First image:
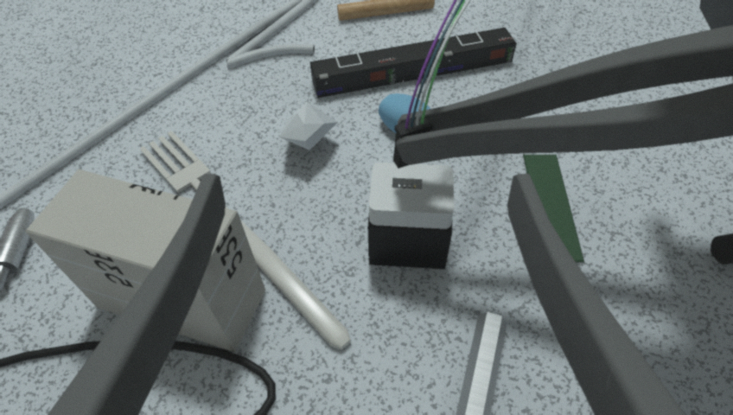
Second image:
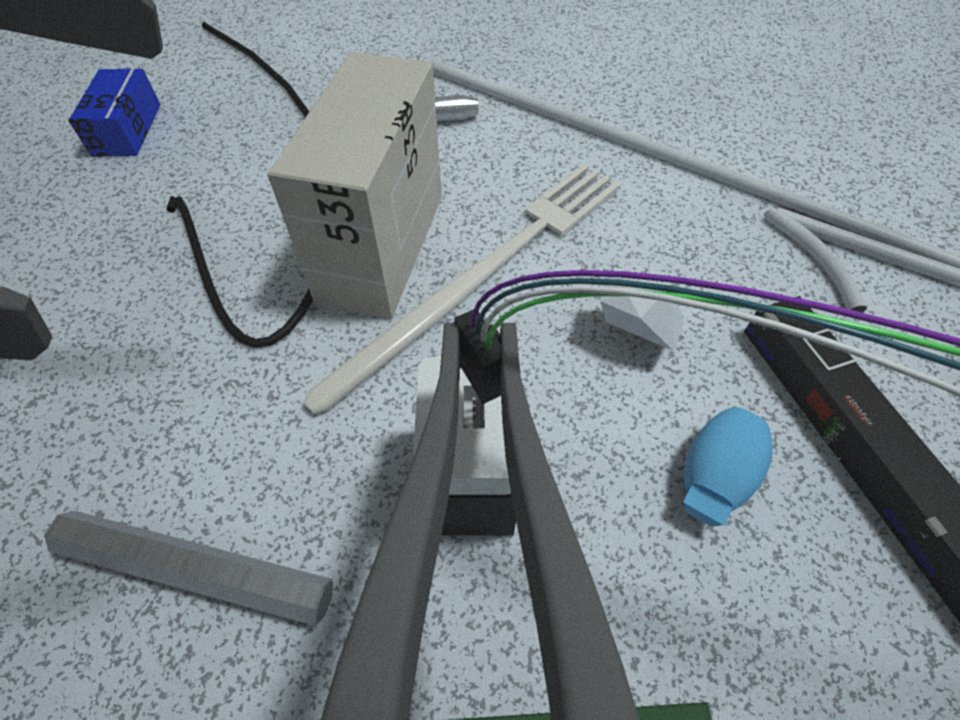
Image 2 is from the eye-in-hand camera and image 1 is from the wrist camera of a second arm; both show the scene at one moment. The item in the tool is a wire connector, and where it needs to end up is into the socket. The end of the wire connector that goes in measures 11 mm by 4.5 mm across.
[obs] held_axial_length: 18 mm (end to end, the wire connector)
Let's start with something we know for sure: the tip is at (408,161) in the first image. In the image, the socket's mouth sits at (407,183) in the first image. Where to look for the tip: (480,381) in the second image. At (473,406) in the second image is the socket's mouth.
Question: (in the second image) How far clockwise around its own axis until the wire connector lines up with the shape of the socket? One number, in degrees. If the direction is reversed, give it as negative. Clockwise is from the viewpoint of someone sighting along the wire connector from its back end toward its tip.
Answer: 28
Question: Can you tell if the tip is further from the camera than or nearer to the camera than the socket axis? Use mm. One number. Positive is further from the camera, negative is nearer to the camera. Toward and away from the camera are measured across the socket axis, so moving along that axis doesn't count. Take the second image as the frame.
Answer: 0.0
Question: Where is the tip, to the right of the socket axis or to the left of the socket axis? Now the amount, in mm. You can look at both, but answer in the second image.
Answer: Right, 1.4 mm
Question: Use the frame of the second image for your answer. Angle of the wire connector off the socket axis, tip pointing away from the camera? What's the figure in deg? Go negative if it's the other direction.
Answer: 4
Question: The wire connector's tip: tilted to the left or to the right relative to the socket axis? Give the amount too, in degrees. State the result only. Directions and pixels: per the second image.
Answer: 0°
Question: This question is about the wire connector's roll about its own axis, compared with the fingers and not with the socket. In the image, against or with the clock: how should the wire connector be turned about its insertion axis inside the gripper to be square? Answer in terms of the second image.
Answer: with the clock
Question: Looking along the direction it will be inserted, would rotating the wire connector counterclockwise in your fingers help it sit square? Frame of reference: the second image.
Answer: No
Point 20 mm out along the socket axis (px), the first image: (409,147)
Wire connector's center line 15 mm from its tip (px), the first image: (413,132)
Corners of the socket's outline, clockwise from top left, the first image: (392,177), (422,179), (422,189), (391,187)
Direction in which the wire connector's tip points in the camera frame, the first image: [-0.04, 0.60, 0.80]
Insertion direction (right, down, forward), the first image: [0.02, 0.60, 0.80]
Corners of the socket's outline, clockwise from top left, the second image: (463,385), (484,385), (484,428), (462,428)
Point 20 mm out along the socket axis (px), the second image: (473,359)
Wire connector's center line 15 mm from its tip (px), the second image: (480,345)
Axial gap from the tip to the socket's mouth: 11.3 mm
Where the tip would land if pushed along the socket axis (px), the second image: (480,406)
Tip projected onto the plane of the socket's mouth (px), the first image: (407,180)
